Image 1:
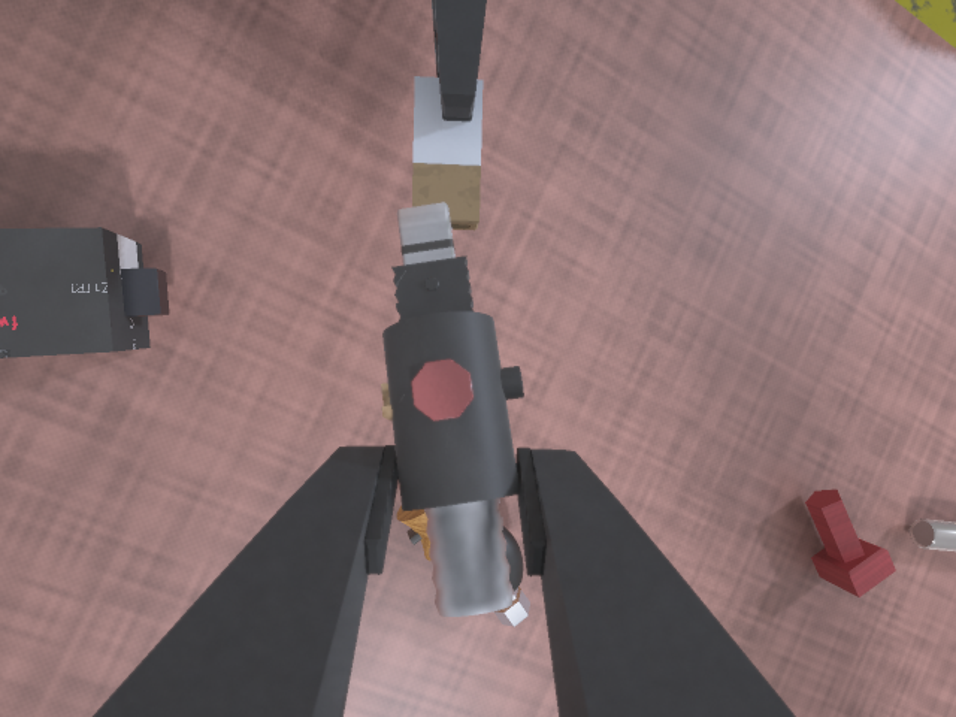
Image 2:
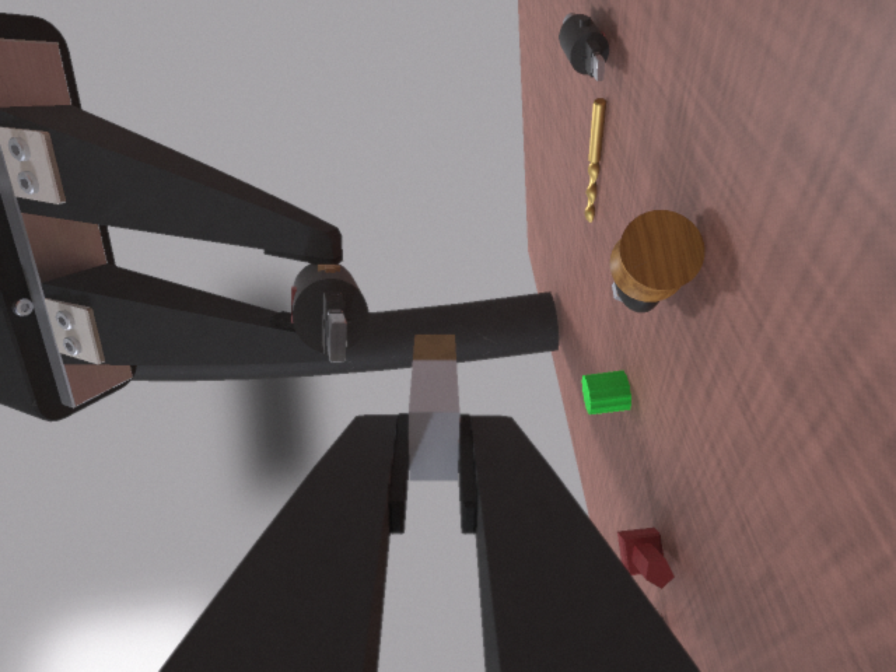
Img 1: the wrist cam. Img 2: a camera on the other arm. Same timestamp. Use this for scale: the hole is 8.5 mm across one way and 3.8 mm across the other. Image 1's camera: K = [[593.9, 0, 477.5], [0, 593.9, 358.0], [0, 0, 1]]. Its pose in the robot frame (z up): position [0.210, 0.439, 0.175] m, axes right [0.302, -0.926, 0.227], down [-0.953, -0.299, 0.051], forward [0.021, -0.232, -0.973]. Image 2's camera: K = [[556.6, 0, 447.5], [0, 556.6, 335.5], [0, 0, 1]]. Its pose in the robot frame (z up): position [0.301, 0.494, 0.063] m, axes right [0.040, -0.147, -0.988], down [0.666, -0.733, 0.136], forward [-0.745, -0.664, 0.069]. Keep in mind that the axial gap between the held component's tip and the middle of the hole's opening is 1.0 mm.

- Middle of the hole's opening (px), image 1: (445, 226)
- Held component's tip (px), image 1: (422, 209)
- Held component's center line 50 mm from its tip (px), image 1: (470, 566)
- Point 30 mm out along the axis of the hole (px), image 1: (441, 398)
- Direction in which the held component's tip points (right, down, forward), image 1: [-0.14, -0.97, 0.21]
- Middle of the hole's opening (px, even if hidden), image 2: (434, 363)
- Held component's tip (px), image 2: (338, 342)
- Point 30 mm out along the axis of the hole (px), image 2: (435, 299)
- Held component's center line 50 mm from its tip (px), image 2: (323, 285)
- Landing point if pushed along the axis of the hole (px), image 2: (337, 344)
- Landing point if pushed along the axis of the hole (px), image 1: (422, 203)

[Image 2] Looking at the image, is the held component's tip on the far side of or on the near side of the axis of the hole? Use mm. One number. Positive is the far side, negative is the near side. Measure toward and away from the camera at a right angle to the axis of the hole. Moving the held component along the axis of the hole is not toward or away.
-0.2

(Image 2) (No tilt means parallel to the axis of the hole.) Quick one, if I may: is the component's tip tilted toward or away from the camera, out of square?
Toward

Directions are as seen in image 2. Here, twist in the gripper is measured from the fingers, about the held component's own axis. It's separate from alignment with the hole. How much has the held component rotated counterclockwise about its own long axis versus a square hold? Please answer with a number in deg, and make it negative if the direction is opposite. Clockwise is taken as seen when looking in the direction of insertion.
+4

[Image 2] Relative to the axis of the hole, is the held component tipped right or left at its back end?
Left

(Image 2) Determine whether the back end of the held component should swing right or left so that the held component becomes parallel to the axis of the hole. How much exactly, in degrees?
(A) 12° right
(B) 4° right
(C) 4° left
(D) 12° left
A

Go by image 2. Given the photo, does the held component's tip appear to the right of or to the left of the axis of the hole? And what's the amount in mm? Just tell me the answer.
Left, 16.9 mm

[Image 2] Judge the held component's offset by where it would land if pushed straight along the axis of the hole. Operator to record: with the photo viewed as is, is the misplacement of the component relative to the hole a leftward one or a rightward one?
Leftward

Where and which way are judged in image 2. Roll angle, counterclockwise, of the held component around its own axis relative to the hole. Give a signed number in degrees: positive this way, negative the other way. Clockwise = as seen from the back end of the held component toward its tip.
+5

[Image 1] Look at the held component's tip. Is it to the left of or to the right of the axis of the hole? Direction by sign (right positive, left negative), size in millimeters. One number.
-3.7

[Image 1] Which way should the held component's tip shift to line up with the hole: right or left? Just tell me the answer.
Right
